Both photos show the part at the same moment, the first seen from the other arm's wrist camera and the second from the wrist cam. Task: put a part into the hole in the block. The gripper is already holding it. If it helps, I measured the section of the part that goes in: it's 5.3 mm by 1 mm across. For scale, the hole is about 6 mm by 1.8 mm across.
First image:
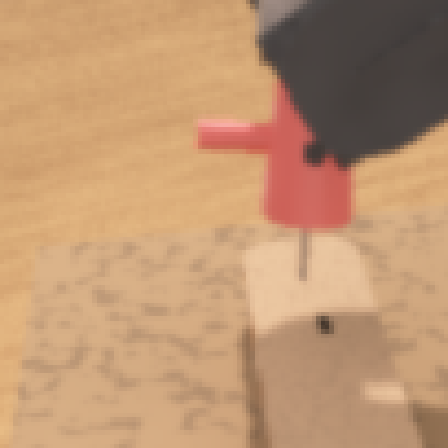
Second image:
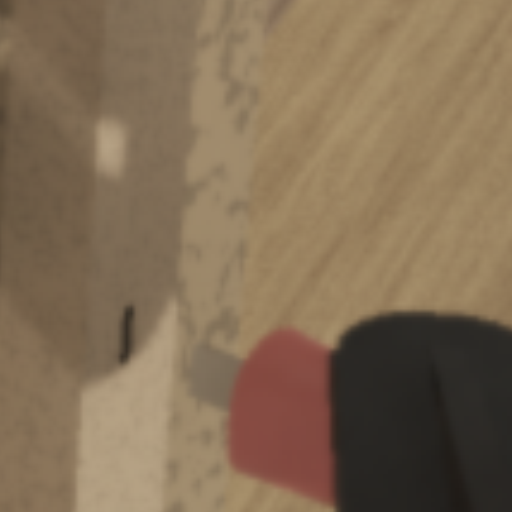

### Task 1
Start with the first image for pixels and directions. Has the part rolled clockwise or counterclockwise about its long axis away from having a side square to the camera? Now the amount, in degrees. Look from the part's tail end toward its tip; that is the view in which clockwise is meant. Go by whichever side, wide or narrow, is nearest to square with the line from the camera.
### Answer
Can't tell exactly from this view: probably between 2 degrees clockwise and 48 degrees counterclockwise. A closer look or another angle would help.

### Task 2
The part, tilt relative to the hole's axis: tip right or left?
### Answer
left

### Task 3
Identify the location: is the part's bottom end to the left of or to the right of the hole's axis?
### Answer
left

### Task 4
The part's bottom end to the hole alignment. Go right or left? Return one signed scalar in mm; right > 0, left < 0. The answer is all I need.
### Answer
2.5

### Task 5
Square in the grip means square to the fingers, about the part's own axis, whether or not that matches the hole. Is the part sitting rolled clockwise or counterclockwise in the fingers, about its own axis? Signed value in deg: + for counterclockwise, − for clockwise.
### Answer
-2

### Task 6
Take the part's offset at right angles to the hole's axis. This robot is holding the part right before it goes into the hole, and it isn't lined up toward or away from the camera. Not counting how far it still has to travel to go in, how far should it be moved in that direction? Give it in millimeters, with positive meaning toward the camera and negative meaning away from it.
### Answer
+2.2 mm

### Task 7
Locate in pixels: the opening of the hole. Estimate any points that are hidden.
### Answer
(324, 323)

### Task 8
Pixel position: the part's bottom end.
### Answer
(301, 274)

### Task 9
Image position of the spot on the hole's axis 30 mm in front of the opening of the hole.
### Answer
(307, 98)

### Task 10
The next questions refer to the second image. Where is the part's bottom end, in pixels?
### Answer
(193, 367)

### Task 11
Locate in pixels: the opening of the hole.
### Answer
(126, 335)

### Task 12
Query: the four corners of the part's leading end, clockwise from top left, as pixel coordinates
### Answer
(192, 343), (199, 340), (193, 391), (187, 394)

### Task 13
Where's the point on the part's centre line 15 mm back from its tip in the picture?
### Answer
(320, 424)

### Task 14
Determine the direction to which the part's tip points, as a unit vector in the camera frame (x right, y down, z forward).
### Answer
[-0.79, -0.23, 0.57]

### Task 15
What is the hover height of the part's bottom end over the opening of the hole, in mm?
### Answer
6.2 mm

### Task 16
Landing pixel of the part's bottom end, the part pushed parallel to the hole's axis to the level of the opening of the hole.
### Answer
(138, 348)

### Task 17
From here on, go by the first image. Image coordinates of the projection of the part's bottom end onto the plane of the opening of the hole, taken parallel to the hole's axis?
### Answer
(305, 318)

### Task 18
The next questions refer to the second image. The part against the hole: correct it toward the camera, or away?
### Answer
toward the camera

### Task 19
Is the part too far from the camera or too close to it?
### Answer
Too far from the camera, by 3.2 mm.
